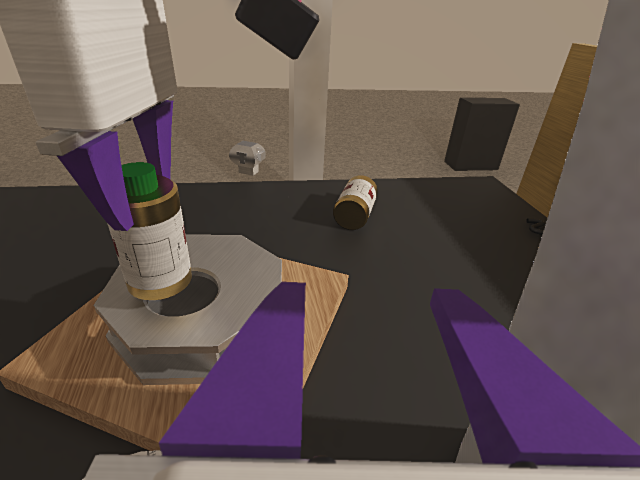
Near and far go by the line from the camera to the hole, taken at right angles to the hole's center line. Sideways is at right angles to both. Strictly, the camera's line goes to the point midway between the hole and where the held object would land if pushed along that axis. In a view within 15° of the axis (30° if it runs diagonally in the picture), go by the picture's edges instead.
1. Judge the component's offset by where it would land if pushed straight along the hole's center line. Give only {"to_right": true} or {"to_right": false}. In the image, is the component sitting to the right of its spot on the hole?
{"to_right": false}
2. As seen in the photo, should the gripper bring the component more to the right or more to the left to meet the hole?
It should bring it more to the right.
